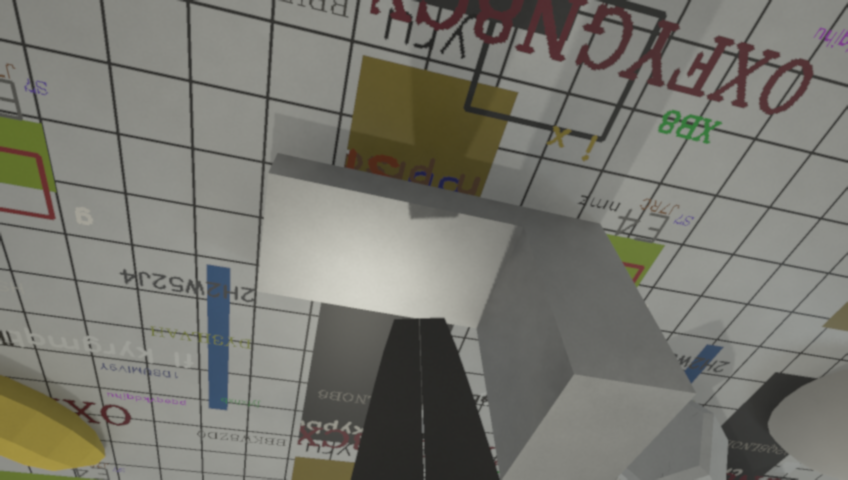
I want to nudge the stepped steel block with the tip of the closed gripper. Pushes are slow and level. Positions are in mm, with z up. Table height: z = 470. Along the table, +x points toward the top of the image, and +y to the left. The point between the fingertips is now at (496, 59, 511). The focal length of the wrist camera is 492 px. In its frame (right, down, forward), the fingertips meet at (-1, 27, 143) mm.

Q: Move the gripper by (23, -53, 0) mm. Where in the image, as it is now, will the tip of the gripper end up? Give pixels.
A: (618, 267)

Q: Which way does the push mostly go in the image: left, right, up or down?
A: right

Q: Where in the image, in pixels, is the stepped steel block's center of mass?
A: (499, 307)

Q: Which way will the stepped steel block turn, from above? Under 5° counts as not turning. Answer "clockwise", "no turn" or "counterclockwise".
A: clockwise

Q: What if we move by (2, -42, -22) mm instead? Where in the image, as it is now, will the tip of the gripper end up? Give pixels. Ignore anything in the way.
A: (547, 275)
